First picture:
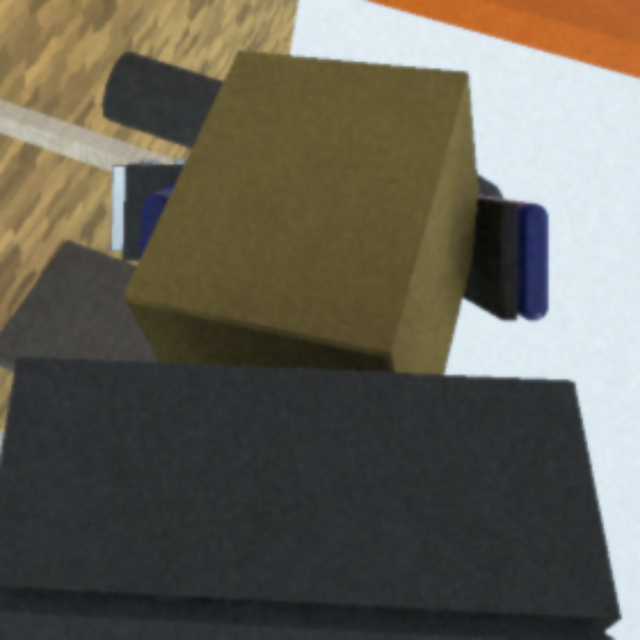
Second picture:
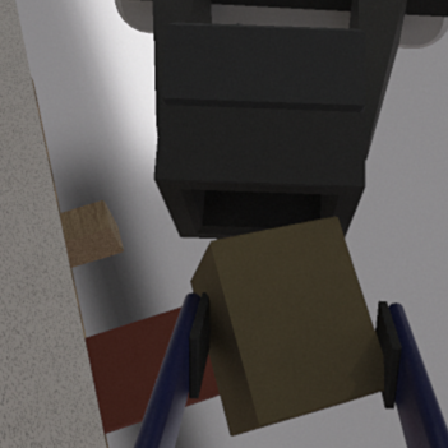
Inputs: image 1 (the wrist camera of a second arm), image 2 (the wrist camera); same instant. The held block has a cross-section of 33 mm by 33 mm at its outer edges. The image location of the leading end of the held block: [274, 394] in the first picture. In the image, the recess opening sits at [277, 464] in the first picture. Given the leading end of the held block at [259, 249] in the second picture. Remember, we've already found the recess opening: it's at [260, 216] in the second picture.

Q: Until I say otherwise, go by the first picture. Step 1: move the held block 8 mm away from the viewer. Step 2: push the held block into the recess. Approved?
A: No. That move goes the wrong way. Tilt the held block's tail end 18° to the left, pivoting on its leading end. Roll it 15° anticlockwise, as seen from its tail end. Move the held block 8 mm toward the viewer. Then slide it straight in.

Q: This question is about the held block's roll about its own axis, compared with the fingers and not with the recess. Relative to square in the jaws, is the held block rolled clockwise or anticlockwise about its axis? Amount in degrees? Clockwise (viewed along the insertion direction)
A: 15° clockwise

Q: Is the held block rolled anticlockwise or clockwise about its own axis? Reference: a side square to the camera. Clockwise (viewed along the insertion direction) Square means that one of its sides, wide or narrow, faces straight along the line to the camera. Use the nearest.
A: clockwise
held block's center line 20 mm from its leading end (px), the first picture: [320, 263]
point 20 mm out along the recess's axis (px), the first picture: [276, 303]
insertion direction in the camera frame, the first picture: [-0.05, 0.77, -0.63]
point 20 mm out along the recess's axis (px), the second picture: [257, 286]
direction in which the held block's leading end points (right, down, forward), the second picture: [-0.28, -0.92, 0.27]
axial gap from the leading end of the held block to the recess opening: 12 mm
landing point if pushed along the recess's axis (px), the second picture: [261, 206]
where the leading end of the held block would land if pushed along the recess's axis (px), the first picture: [275, 490]
